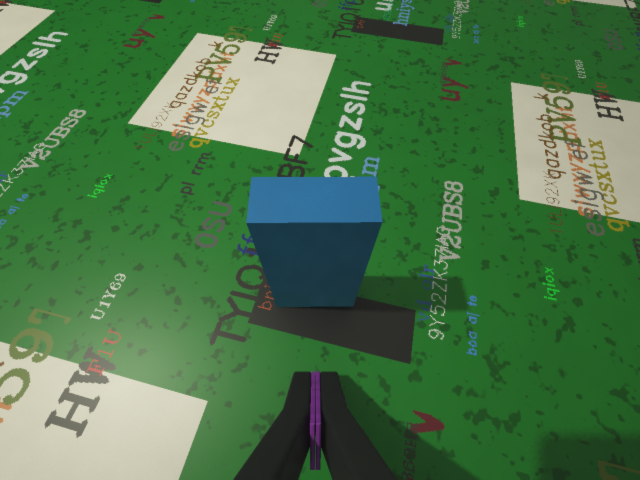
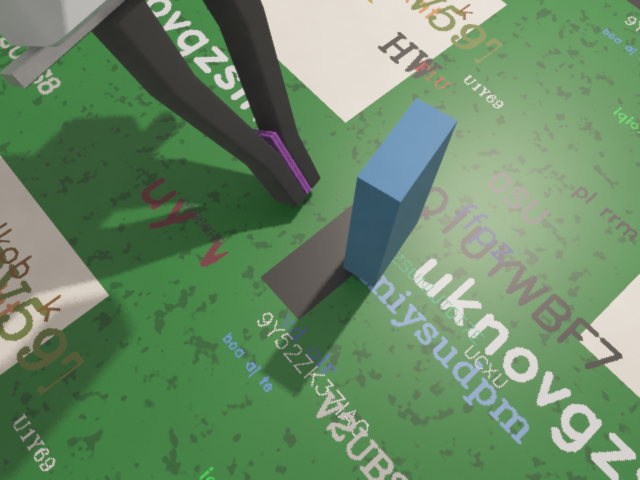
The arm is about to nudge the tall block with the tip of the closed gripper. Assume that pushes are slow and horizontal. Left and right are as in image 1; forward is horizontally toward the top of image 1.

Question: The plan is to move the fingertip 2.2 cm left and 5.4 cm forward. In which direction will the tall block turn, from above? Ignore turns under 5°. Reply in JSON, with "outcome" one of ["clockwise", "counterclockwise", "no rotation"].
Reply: {"outcome": "clockwise"}

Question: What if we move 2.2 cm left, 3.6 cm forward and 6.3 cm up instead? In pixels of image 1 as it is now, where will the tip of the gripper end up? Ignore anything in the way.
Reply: (249, 257)
